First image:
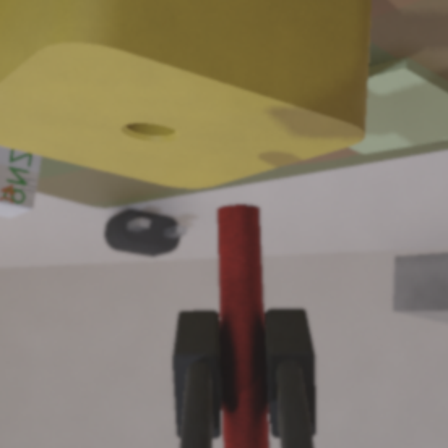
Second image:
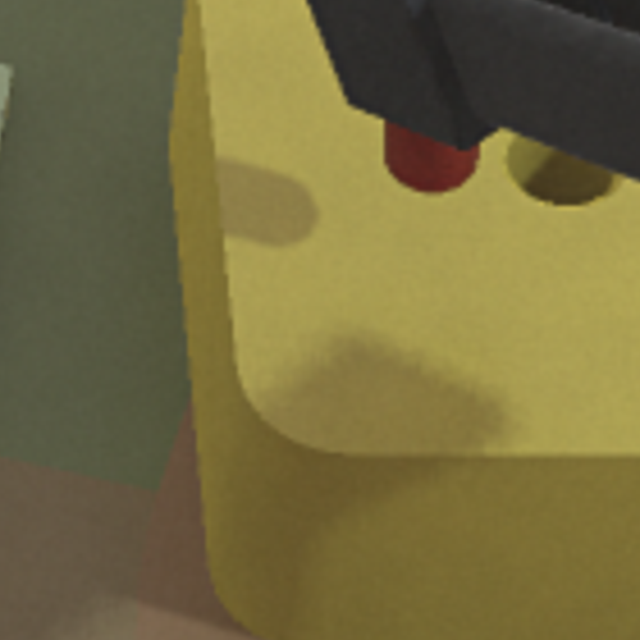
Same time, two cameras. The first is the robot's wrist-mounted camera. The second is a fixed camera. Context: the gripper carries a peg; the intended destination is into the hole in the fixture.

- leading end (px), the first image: (238, 209)
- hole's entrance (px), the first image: (150, 132)
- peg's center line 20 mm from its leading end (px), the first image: (241, 296)
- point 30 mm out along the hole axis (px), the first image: (135, 256)
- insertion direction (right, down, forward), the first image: [0.10, -0.96, 0.27]
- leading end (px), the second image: (431, 154)
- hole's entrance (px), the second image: (562, 156)
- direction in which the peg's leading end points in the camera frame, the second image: [0.07, 0.63, 0.77]
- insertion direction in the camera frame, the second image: [-0.02, 0.69, 0.72]
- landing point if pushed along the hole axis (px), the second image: (413, 257)
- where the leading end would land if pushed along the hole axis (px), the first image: (244, 138)
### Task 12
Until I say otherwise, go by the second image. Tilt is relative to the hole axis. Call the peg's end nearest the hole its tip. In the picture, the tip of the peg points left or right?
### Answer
right
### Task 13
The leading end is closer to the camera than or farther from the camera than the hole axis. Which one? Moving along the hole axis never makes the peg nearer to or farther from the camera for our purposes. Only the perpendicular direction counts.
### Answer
closer
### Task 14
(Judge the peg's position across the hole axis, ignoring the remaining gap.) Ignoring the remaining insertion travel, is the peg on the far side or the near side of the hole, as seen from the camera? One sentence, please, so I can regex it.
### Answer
It is on the near side.
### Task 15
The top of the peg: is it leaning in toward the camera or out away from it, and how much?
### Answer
In toward the camera, 5 degrees
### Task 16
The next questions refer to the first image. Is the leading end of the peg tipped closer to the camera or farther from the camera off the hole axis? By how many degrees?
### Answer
1 degree farther
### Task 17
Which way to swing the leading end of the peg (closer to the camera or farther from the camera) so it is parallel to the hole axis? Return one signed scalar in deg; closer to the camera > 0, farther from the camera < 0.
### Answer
1
